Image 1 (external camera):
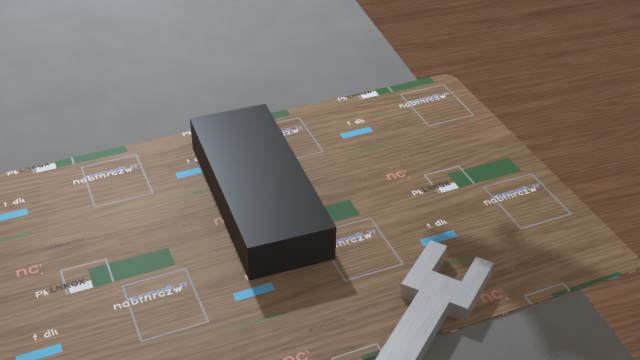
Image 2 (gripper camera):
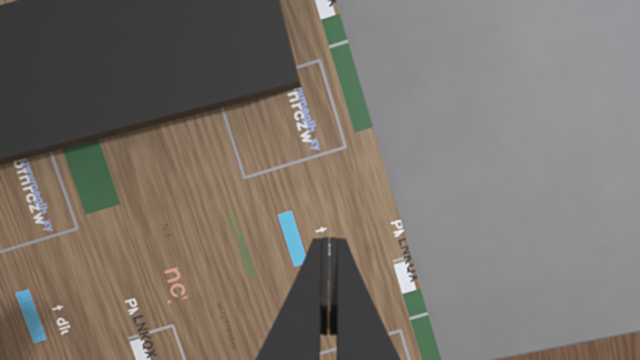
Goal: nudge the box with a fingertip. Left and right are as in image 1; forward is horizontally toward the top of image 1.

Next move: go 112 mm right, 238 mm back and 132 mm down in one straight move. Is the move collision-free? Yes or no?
Yes
